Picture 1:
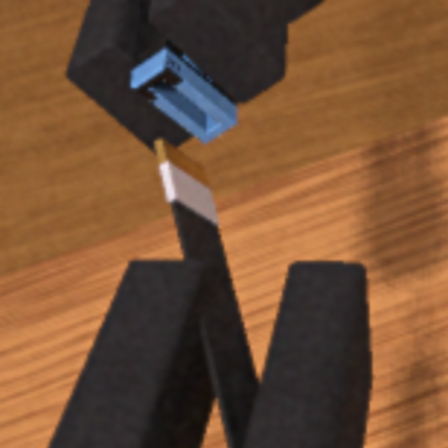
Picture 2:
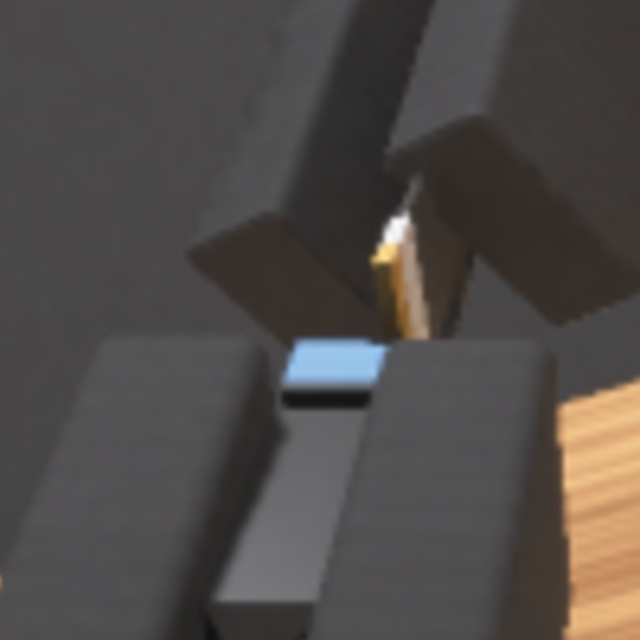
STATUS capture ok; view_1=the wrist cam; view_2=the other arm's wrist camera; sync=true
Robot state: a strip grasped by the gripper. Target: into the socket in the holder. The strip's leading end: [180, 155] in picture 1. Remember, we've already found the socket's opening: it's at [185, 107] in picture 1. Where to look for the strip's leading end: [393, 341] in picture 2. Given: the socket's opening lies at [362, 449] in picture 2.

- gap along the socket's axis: 10.3 mm
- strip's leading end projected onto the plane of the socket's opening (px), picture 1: [182, 105]
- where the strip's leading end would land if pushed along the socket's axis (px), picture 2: [362, 442]
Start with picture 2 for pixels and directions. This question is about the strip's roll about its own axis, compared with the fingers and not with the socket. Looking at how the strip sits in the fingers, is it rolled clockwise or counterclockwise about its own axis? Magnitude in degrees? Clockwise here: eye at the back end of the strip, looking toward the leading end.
counterclockwise, 22°
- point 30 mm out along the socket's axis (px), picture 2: [445, 185]
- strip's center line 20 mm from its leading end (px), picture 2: [429, 245]
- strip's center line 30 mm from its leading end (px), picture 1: [227, 347]
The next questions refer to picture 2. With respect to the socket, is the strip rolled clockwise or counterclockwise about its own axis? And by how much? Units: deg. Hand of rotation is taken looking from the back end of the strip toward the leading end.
clockwise, 7°
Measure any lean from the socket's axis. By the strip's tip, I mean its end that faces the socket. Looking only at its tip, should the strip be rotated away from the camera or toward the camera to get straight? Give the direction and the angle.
Away from the camera, 16°
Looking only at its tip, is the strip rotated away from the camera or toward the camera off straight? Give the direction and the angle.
Toward the camera, 16°
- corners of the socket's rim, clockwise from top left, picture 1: [150, 89], [163, 80], [218, 124], [206, 133]
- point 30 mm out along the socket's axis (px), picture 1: [177, 268]
